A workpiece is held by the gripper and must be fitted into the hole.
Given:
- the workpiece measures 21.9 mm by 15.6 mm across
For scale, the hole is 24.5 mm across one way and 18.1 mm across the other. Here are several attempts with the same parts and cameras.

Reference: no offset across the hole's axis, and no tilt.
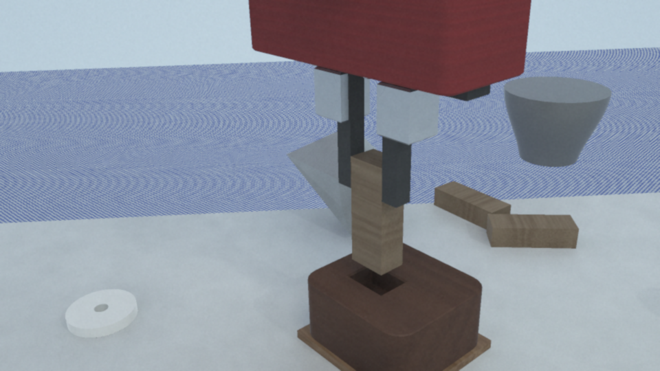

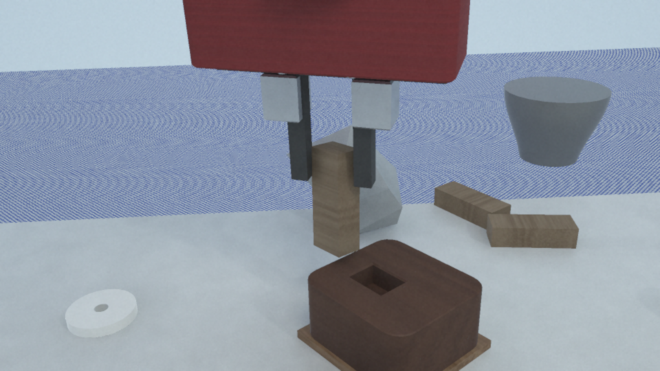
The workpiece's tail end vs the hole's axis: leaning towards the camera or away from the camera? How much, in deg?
4.5 degrees away

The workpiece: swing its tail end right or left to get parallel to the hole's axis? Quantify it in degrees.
0.4 degrees left

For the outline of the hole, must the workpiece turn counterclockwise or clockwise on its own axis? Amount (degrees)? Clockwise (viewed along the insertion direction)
0.2 degrees clockwise

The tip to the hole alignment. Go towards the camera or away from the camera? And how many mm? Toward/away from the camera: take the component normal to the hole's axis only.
23 mm towards

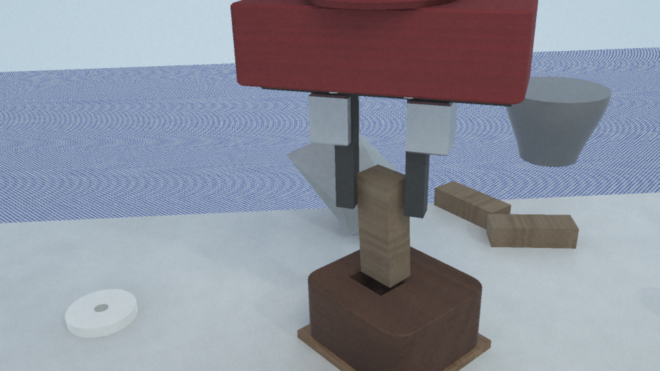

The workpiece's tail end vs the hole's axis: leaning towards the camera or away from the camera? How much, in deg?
2.3 degrees towards

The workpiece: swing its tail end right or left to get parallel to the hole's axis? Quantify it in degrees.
2.2 degrees right

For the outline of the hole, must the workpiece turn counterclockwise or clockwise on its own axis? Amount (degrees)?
0.0 degrees

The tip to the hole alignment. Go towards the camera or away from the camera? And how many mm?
4 mm towards
